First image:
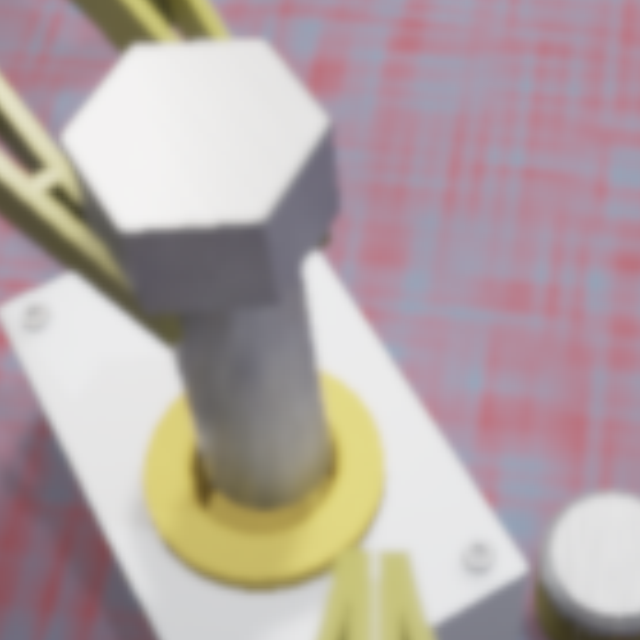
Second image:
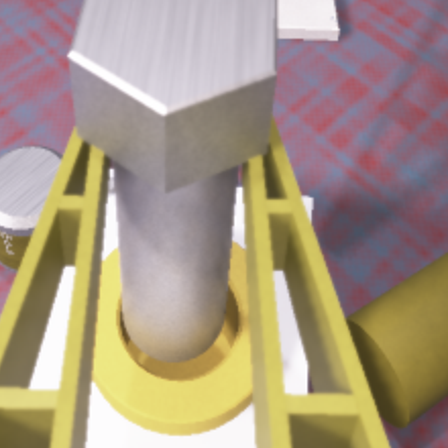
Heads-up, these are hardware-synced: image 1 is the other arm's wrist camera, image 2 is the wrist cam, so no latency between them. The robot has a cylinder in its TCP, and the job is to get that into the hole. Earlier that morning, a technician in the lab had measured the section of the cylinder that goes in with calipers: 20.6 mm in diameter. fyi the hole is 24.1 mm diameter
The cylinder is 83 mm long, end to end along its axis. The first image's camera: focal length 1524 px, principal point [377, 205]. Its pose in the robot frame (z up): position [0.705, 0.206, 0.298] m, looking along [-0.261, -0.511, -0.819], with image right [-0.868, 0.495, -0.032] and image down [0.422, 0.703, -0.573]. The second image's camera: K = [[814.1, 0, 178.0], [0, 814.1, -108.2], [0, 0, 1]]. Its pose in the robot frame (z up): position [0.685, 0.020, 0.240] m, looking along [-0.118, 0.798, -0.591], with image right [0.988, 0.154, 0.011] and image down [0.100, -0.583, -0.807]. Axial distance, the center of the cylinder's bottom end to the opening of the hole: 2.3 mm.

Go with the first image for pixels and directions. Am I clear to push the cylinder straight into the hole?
Yes. It's lined up and straight, so guide it straight in.
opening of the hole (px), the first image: [263, 462]
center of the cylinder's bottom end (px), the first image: [268, 452]
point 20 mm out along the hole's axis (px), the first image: [251, 405]
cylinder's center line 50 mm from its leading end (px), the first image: [229, 282]
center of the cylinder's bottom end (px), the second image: [174, 307]
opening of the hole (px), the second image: [179, 313]
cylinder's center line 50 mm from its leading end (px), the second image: [176, 158]
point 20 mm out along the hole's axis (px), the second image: [181, 259]
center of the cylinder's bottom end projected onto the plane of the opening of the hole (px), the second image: [174, 313]
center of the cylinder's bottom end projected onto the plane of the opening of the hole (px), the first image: [269, 458]
